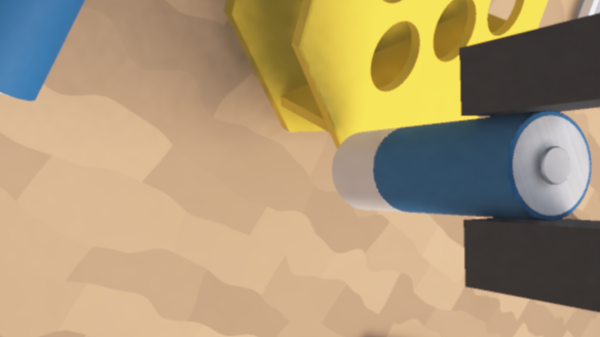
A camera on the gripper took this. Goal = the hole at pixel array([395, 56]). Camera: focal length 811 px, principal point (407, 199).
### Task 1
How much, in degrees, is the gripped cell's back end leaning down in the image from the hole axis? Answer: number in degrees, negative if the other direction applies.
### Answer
-17
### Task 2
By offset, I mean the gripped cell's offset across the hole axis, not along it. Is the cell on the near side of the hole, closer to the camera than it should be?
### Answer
Yes
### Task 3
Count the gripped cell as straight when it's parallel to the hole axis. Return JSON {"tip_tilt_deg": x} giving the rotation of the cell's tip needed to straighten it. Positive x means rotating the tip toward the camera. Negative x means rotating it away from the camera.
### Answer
{"tip_tilt_deg": 31}
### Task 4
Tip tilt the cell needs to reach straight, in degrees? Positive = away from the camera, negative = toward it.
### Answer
-31°
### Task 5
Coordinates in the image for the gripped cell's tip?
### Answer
(366, 170)
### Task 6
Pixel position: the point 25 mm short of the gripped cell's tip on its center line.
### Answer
(423, 169)
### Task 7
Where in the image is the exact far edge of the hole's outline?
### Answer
(413, 68)
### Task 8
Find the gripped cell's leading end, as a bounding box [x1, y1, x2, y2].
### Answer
[331, 131, 400, 209]
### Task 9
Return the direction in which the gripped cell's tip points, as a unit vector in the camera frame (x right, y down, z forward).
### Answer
[-0.51, -0.02, 0.86]
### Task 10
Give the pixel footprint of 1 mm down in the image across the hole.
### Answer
4.0
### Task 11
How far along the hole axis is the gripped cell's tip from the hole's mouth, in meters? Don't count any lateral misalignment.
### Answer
0.0153 m
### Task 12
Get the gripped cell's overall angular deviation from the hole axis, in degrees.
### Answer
35
